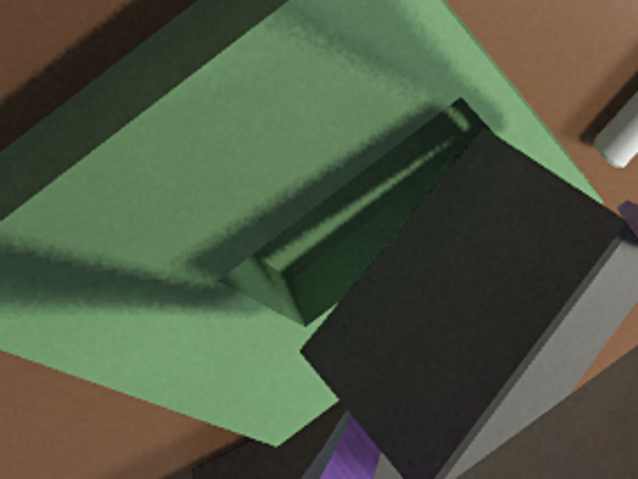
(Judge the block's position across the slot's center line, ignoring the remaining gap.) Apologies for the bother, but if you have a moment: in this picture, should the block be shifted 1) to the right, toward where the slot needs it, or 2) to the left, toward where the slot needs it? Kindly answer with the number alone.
2
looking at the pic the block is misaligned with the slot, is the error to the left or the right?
to the right
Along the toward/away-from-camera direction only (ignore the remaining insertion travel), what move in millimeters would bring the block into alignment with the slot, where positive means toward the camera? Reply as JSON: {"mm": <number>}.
{"mm": 2}
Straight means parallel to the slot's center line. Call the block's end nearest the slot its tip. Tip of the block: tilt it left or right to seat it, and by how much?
Right by 19°
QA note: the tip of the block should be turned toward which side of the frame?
Right
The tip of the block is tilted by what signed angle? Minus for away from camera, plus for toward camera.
-2°
